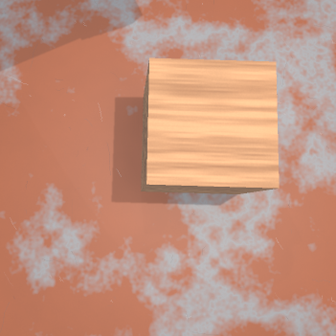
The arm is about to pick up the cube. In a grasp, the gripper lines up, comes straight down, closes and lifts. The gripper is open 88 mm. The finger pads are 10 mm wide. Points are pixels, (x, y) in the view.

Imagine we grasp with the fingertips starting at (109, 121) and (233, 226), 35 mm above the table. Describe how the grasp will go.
It slips out as the fingers close.
